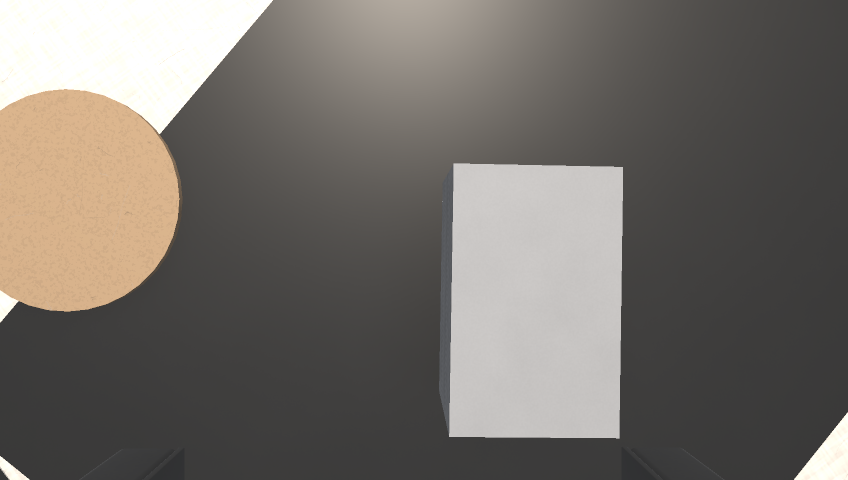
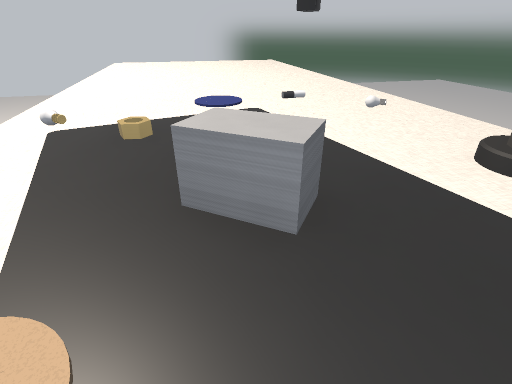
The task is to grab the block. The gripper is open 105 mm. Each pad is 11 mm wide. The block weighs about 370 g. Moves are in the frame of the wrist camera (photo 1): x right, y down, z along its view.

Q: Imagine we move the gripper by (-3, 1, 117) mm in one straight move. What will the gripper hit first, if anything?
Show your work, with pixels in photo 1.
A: Path of the gripper's tip: (405, 470) to (406, 368)
Height above the table: 137 mm to 20 mm
After 71 mm, a finger hits the block at (590, 384).
Answer: The block

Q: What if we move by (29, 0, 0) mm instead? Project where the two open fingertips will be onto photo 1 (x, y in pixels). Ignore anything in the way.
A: (305, 471) and (739, 469)

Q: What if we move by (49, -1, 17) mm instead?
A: (394, 443) and (780, 443)

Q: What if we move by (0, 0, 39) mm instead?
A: (236, 421) and (579, 421)

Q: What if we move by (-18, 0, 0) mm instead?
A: (109, 471) and (546, 469)

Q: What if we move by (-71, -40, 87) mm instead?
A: (92, 279) and (366, 280)
